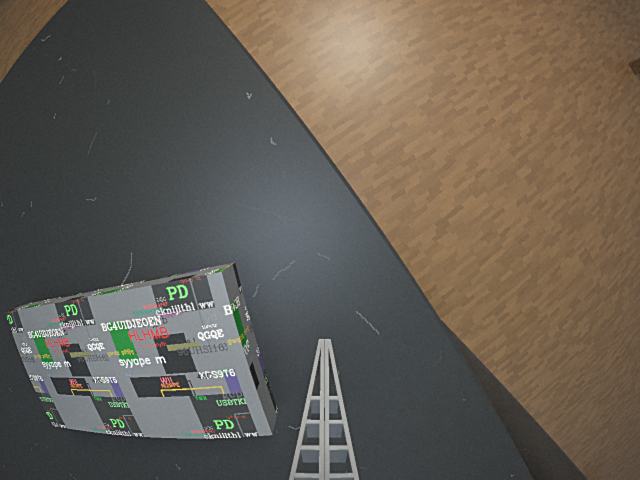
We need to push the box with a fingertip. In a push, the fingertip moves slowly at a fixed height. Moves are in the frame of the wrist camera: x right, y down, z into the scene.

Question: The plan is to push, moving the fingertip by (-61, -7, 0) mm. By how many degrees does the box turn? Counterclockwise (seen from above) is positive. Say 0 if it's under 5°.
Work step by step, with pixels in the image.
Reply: The push goes from (324, 344) to (192, 325).
In the image, it goes mostly left.
The center of mass is at (118, 365). Projected to the push's height, it's at (112, 369).
The push's line passes above the center of mass.
Pushing left, above the center of mass, turns it counterclockwise.
Answer: 6

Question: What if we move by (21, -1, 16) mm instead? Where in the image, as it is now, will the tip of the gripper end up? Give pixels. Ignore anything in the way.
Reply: (366, 332)

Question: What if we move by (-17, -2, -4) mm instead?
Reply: (286, 343)

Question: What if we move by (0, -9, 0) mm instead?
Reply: (324, 325)
